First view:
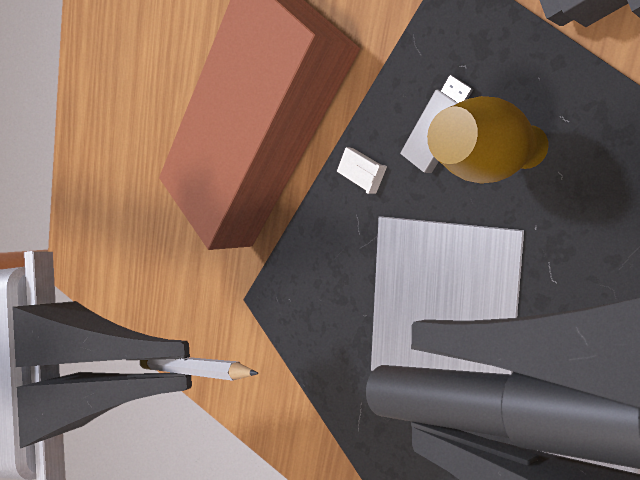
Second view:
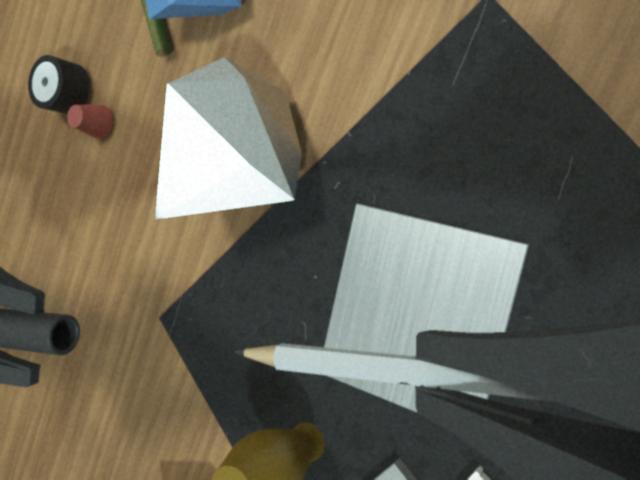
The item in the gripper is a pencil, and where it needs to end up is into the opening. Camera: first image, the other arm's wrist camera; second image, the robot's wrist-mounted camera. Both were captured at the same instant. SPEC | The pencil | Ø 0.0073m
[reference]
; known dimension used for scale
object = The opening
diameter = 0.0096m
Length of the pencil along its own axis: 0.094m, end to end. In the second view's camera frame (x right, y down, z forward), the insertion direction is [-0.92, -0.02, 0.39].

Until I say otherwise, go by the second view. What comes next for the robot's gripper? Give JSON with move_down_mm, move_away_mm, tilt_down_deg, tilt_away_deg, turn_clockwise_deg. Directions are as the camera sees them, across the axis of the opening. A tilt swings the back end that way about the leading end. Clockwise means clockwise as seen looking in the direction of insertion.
{"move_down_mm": 0.8, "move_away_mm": -2.4, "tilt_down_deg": 0, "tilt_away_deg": 0, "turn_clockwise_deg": 0}
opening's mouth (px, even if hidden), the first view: (382, 390)
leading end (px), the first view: (257, 373)
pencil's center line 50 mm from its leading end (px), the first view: (189, 365)
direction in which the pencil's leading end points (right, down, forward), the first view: [0.65, -0.12, -0.75]
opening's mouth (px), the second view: (65, 335)
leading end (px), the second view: (235, 351)
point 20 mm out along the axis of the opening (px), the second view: (113, 340)
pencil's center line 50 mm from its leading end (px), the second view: (408, 370)
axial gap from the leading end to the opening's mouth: 62 mm
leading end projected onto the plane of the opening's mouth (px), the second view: (71, 333)
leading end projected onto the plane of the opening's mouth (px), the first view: (389, 388)
